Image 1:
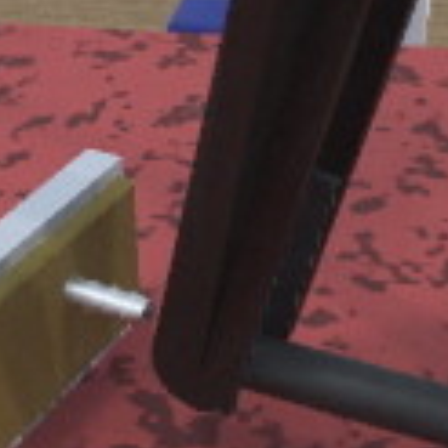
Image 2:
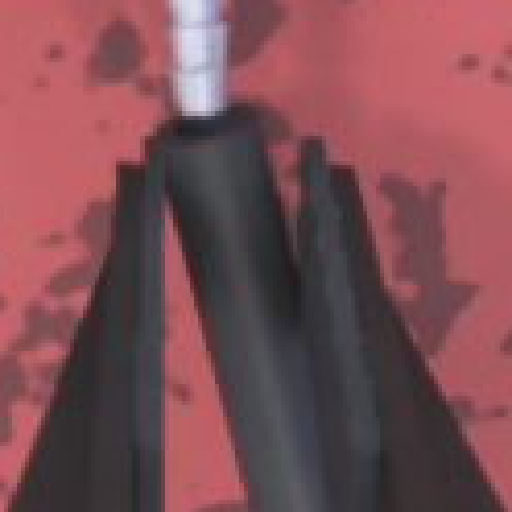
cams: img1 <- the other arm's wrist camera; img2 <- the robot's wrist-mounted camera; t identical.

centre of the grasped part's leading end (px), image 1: [160, 334]
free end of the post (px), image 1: [147, 313]
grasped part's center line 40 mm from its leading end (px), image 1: [407, 404]
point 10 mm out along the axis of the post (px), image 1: [202, 330]
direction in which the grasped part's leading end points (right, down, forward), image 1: [-0.94, -0.25, 0.24]
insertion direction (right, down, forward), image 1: [-0.86, -0.24, 0.45]
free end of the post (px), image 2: [202, 108]
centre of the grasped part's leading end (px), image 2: [204, 123]
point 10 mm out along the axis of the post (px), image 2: [209, 229]
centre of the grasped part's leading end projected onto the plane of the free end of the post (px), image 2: [203, 98]
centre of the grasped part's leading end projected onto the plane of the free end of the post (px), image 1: [148, 331]
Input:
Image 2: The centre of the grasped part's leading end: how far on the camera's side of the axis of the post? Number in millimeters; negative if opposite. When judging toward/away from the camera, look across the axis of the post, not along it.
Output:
-4
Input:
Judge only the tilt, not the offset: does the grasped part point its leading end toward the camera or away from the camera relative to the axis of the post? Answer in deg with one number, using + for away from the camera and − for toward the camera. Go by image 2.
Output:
-7
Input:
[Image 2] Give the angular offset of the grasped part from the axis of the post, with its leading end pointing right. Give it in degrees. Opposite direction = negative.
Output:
-10
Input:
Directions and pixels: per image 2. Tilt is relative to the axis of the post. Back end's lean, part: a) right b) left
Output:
a
